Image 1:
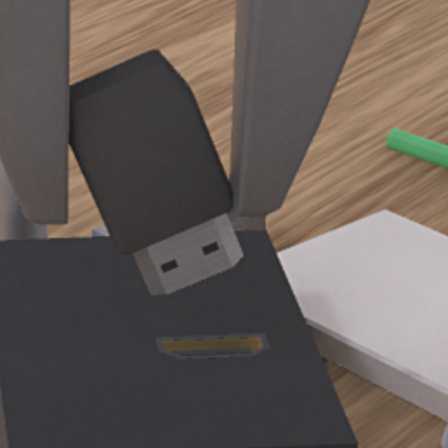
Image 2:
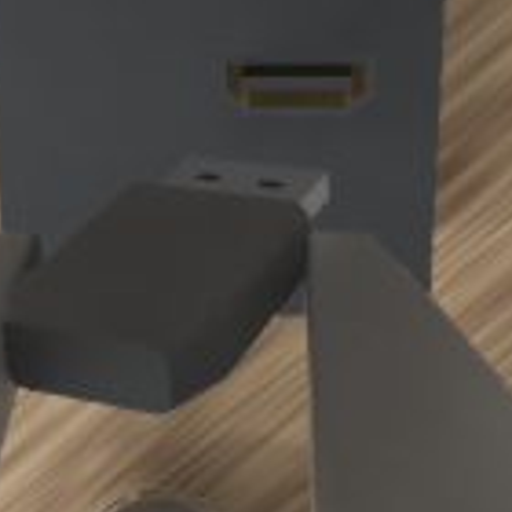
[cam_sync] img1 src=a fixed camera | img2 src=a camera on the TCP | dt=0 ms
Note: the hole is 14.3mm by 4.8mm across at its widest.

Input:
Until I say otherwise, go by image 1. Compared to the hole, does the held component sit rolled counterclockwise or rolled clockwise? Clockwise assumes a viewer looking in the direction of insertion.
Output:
Counterclockwise

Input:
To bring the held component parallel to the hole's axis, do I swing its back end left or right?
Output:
Right

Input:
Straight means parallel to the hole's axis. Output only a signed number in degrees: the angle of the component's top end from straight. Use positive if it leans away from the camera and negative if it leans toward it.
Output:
-4

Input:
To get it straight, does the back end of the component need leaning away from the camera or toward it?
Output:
Away from the camera

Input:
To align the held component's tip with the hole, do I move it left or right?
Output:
Right

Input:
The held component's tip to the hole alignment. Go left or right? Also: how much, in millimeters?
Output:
3 mm right

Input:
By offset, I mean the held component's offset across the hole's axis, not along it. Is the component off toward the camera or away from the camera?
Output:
toward the camera

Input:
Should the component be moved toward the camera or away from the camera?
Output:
away from the camera

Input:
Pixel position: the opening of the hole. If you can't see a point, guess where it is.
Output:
(213, 346)

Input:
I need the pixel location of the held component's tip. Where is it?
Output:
(196, 275)

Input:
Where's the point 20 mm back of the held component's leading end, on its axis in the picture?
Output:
(146, 156)

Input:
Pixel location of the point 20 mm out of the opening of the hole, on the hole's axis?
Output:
(218, 222)

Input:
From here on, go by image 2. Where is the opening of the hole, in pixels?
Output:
(296, 85)

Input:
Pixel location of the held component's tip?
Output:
(259, 184)

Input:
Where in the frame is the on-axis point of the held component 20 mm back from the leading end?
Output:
(163, 284)

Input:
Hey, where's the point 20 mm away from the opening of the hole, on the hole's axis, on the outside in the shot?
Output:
(297, 169)

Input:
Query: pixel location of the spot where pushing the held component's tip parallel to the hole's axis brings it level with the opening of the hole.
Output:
(262, 124)

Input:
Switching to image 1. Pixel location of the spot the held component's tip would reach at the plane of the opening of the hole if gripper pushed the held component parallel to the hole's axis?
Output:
(193, 362)
